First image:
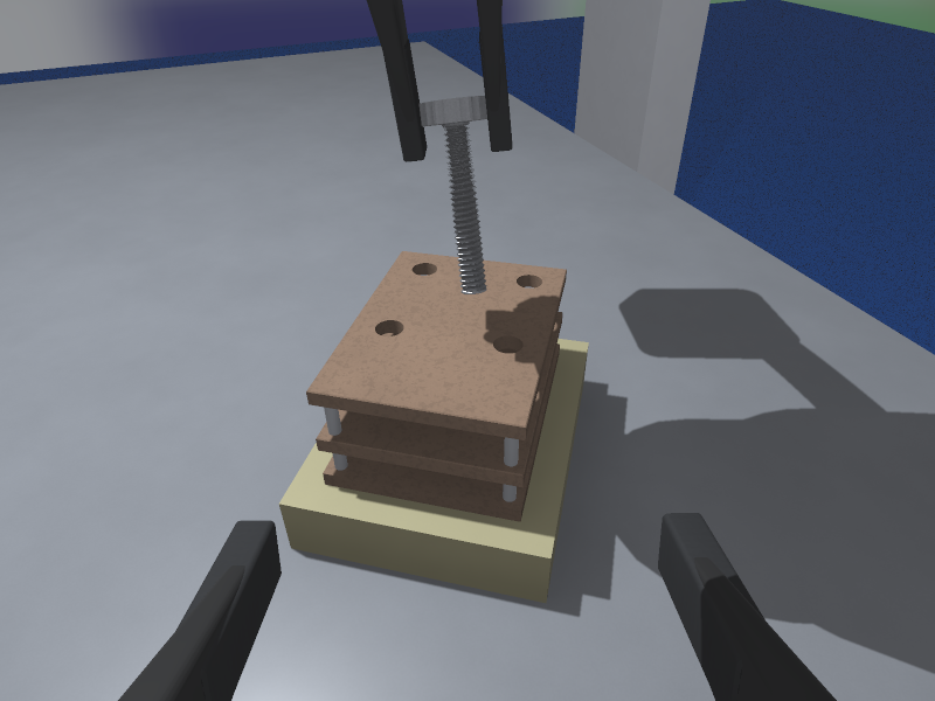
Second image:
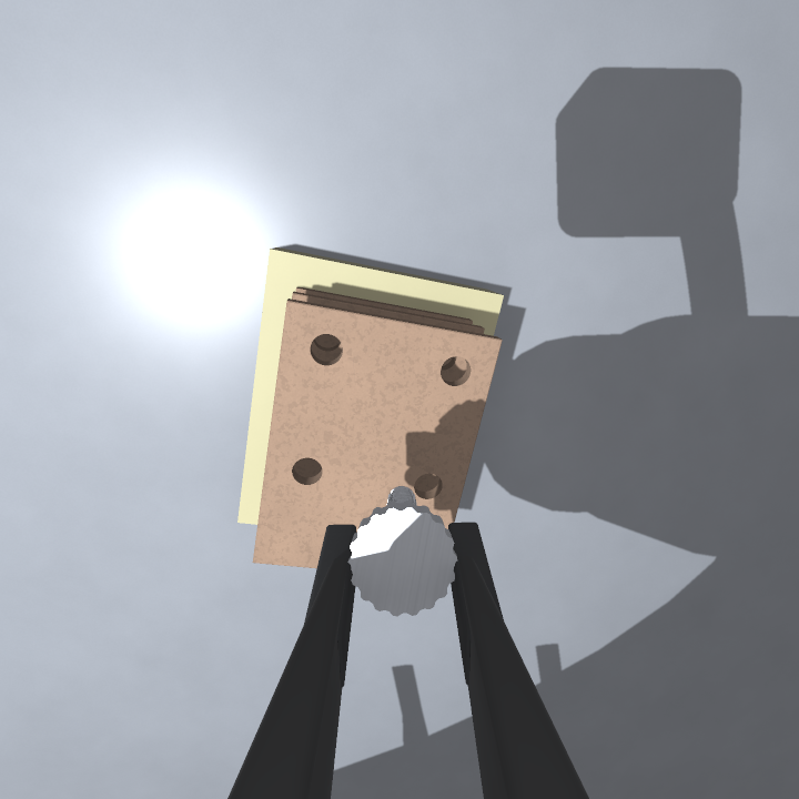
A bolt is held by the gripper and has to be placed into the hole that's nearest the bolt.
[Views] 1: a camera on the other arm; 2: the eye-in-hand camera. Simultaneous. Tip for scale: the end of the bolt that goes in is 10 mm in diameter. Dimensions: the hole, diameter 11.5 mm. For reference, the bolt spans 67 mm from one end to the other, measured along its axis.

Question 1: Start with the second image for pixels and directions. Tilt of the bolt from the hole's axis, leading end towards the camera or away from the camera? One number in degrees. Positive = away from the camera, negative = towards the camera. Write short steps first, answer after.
Leading end at [401, 499]
50 mm back along its center line: [402, 539]
If it were straight, that would be at [425, 596]
The difference has a component of 53.9 px towards the camera
At about 3.24 px/mm, that's 53.9 / 3.24 = 16.6 mm
Its rear end leans asin(16.6 / 50) = 19° that way, so its leading end points away from the camera
Answer: +19
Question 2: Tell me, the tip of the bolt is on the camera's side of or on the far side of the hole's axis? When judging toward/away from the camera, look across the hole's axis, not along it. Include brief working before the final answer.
The second image: leading end at [401, 499], hole at [428, 486]
The first image: leading end at [474, 291], hole at [508, 344]
Let g be the gap along the axis, d the offset away from the second image's camera, and s the offset to the right in the second image
s ≈ -11.0 mm
In the second image it looks 1.0 mm out along the axis: 0.5 g + 0.86 d + 0.05 s = 1.0
In the first image it looks 19.3 mm out along the axis: 0.81 g - 0.56 d + 0.17 s = 19.3
Solving: g = 19.5 mm, d = -9.6 mm
Answer: Camera's side
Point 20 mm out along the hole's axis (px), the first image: [509, 300]
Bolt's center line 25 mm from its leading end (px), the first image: [466, 224]
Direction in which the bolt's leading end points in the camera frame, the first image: [0.11, 0.94, 0.31]
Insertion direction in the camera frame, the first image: [0.01, 0.80, 0.60]
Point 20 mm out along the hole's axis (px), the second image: [438, 513]
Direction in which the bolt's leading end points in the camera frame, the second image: [0.00, 0.00, 1.00]
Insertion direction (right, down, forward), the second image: [-0.12, -0.31, 0.94]
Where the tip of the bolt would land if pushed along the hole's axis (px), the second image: [395, 474]
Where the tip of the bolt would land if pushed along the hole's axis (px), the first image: [474, 334]
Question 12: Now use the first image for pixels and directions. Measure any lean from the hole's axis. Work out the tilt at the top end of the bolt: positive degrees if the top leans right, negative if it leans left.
-6°
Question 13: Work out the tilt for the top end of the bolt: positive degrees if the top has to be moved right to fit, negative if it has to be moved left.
+6°
